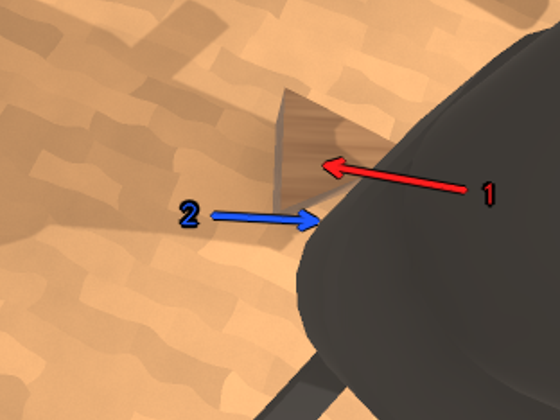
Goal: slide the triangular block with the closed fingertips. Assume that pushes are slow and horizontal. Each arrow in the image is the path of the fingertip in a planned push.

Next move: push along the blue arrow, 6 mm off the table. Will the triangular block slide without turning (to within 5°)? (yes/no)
no
